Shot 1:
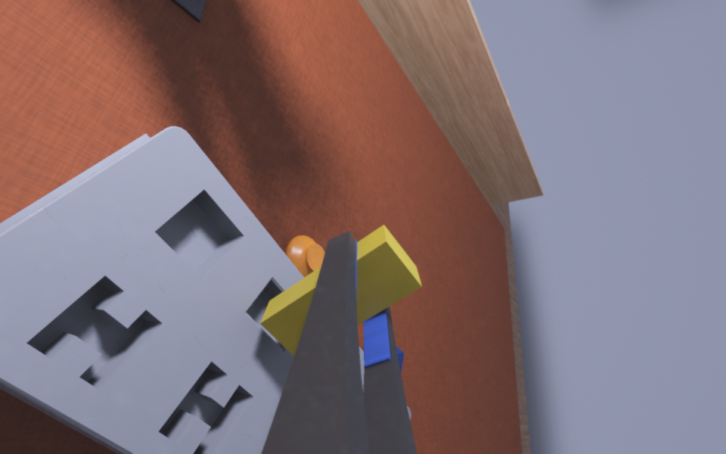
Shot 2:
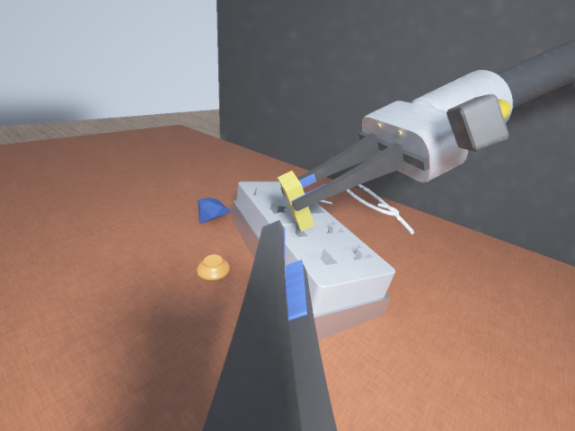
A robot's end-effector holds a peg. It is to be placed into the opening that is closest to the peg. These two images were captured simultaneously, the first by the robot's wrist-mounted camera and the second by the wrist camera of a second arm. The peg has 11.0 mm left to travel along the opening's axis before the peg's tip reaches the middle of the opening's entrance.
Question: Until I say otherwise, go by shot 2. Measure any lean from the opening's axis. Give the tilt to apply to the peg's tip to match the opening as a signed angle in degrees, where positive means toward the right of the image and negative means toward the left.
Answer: -21°
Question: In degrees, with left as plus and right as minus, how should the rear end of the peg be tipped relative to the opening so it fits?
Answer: -21°
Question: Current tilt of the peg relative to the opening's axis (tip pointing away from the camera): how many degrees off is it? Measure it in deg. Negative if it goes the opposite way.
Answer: 27
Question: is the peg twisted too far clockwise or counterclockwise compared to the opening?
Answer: clockwise
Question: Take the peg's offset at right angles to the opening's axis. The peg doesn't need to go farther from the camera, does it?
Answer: No, it doesn't.
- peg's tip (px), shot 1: (283, 330)
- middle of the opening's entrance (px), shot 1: (278, 314)
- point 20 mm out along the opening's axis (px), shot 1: (306, 317)
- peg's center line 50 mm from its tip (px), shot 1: (373, 273)
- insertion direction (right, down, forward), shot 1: [-0.78, 0.10, 0.62]
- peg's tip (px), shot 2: (303, 221)
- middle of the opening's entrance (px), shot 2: (295, 229)
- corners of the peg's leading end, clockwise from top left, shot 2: (293, 217), (305, 211), (314, 225), (301, 231)
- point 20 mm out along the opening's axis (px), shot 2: (299, 214)
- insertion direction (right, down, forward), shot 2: [-0.18, 0.89, 0.43]
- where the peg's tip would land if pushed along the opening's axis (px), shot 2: (301, 229)
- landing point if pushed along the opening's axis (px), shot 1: (268, 328)
